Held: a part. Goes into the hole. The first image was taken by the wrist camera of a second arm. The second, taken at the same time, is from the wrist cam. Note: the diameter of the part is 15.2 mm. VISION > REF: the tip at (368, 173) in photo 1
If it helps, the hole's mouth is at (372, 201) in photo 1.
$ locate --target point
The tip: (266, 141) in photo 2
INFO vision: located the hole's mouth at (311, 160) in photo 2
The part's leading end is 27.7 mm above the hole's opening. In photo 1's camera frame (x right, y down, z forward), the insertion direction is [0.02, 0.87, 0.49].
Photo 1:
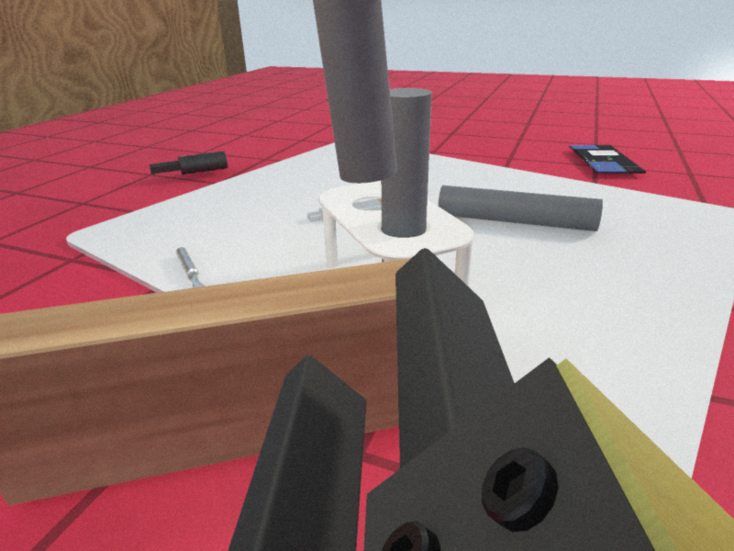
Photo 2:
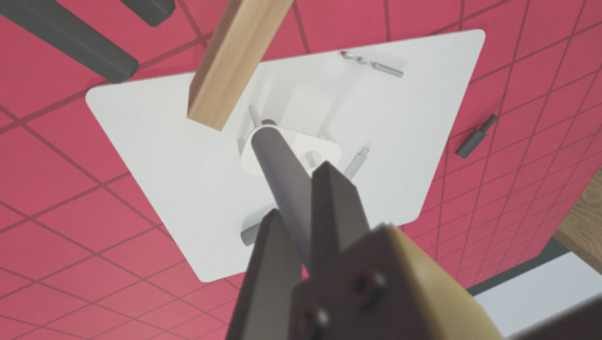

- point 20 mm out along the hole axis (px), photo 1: (371, 149)
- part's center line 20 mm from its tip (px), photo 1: (358, 93)
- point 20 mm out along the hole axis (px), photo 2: (321, 179)
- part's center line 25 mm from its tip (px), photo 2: (282, 170)
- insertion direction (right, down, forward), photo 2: [-0.29, -0.61, 0.74]
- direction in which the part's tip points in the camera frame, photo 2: [-0.35, -0.54, 0.76]
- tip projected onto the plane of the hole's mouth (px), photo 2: (257, 114)
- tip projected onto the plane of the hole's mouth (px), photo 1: (370, 265)
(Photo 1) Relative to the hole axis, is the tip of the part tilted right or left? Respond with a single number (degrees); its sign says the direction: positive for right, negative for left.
6
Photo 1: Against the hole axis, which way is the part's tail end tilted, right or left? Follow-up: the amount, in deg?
6° left
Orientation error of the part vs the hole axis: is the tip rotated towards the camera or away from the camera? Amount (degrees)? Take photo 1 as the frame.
0°
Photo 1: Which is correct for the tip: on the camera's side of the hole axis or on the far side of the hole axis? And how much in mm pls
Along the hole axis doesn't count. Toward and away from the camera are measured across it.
51 mm to the camera's side
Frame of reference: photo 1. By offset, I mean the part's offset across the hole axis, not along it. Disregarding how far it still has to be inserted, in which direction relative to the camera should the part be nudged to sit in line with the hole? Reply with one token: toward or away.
away
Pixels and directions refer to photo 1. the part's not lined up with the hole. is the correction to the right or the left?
to the right
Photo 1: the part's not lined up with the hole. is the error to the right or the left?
to the left
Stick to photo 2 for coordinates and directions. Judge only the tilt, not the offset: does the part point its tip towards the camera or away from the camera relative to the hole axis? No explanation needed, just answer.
away
